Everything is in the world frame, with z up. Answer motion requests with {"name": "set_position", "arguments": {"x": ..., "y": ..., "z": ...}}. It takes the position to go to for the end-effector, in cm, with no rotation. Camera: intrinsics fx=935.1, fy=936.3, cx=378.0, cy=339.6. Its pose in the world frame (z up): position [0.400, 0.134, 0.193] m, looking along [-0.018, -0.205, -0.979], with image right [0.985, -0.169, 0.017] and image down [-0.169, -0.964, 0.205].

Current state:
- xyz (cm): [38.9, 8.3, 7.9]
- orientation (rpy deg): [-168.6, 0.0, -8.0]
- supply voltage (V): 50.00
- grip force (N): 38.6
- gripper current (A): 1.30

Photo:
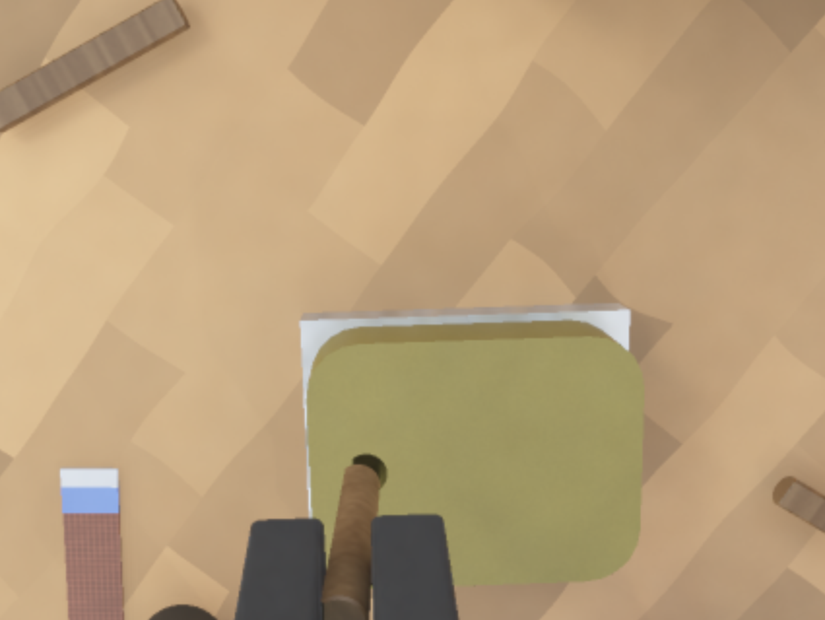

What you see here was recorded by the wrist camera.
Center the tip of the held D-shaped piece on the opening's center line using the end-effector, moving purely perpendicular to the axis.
{"name": "set_position", "arguments": {"x": 38.9, "y": 7.6, "z": 7.9}}
